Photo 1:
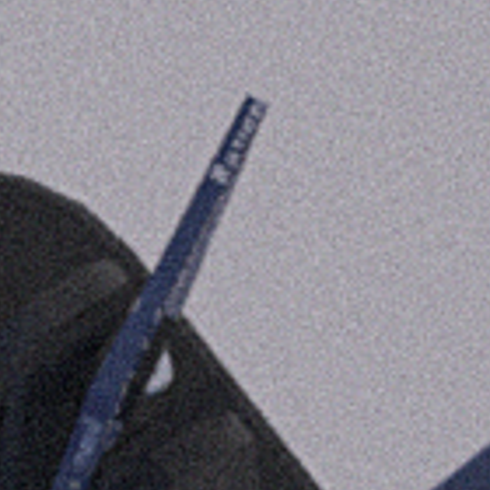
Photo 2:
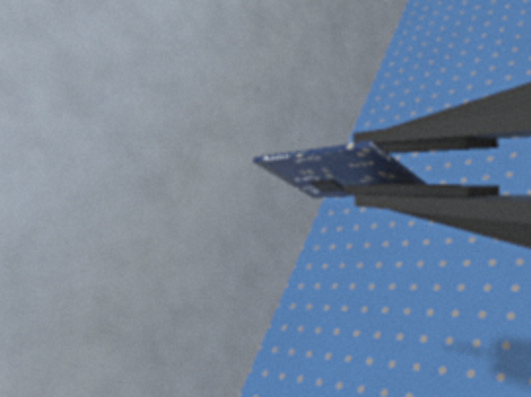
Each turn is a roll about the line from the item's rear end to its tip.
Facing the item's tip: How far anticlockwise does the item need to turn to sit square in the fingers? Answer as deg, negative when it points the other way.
-27
